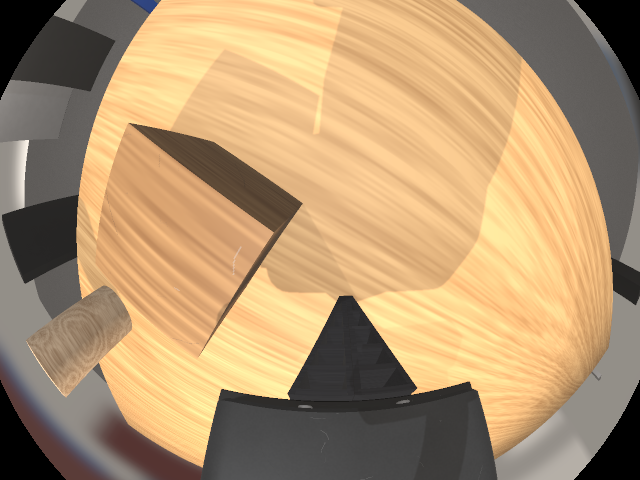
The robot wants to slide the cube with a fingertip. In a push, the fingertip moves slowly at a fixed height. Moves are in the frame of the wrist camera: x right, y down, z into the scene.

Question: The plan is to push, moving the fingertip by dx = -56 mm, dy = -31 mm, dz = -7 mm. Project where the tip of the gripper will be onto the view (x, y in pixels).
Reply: [243, 249]

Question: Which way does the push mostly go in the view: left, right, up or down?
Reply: left

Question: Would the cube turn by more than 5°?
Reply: Yes.

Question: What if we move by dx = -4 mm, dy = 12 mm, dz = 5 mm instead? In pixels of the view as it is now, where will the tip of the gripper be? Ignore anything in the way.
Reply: [336, 319]
